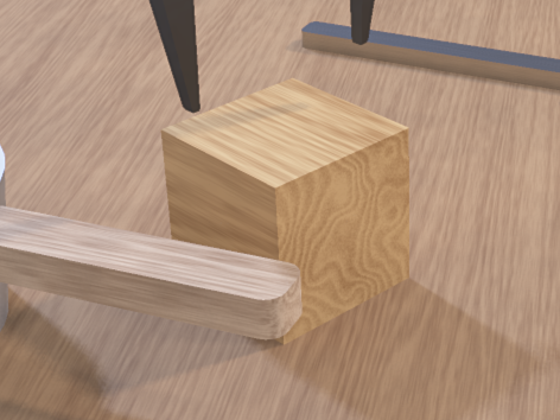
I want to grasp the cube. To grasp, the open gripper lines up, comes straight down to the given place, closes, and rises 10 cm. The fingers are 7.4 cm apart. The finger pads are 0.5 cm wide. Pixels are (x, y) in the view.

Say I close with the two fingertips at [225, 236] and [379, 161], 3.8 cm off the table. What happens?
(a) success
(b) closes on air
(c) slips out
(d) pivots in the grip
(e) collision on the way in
a
